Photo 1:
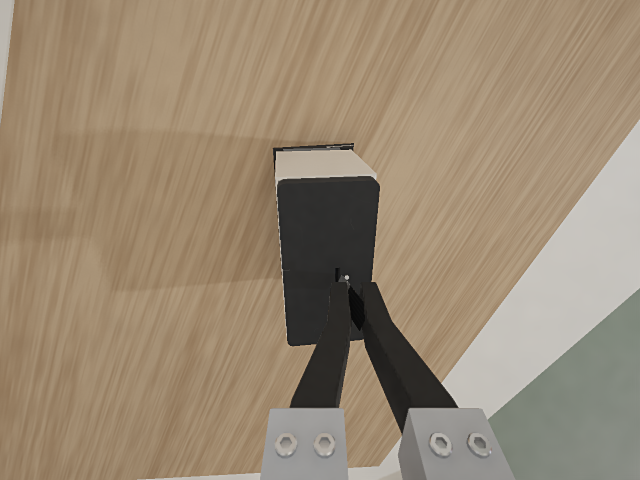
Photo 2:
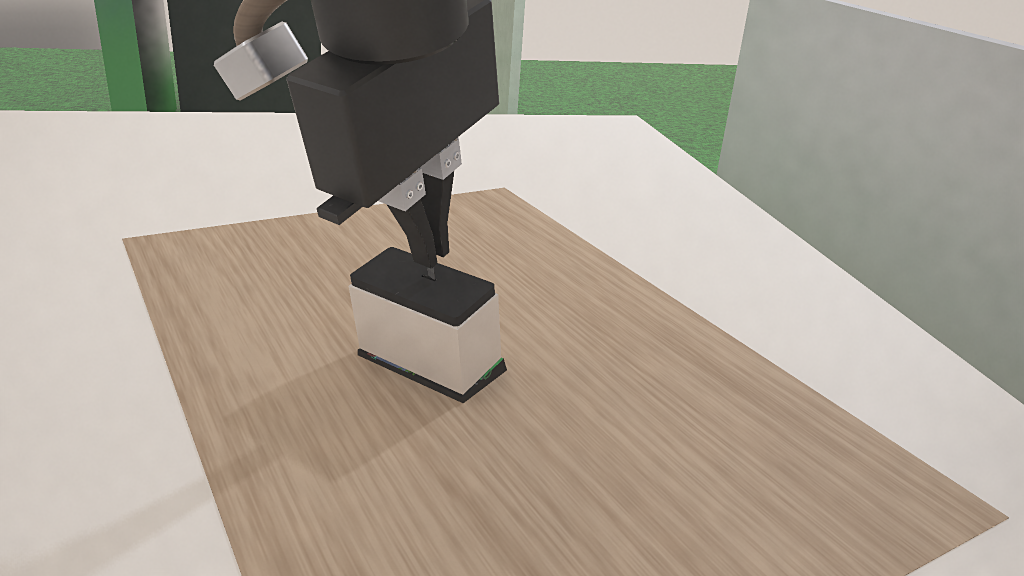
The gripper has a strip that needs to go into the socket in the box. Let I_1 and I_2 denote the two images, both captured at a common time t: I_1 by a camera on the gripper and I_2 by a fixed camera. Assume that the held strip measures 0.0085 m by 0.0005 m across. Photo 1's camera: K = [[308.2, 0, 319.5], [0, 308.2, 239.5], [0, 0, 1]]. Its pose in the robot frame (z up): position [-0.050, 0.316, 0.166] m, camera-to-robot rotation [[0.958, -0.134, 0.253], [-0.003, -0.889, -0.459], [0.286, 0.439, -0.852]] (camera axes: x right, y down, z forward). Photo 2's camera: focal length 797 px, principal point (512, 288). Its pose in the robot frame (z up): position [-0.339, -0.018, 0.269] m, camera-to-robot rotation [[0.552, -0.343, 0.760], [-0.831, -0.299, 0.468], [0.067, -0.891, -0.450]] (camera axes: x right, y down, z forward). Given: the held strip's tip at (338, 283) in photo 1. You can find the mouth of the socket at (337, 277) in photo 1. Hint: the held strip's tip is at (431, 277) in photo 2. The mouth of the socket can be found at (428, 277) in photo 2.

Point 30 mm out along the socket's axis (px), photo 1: (352, 327)
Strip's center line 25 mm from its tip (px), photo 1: (361, 315)
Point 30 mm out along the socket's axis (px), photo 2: (423, 233)
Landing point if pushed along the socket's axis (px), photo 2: (431, 278)
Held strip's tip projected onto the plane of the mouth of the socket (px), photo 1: (337, 282)
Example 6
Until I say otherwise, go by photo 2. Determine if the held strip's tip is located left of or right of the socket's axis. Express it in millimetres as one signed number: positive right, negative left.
2
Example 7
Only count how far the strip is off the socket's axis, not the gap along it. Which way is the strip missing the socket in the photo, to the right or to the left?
It's missing it to the right.
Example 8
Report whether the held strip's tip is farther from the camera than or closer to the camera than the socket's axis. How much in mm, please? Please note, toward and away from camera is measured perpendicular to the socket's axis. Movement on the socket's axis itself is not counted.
Closer, 1 mm
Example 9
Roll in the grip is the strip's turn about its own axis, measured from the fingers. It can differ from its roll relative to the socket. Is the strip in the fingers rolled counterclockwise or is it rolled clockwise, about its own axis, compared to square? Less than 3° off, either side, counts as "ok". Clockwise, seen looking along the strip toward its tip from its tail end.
Clockwise
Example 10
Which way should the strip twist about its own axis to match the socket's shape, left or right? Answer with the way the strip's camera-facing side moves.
Right
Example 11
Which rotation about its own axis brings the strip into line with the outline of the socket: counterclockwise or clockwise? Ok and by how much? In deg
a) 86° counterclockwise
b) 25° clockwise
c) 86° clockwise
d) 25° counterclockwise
d
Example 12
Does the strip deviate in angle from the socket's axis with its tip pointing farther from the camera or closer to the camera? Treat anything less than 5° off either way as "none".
Closer
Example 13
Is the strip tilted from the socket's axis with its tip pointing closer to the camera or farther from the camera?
Closer
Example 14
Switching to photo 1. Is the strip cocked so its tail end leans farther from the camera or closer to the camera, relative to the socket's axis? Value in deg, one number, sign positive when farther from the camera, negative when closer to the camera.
-4
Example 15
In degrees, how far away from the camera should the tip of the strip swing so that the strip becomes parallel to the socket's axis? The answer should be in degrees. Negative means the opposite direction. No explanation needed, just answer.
-4
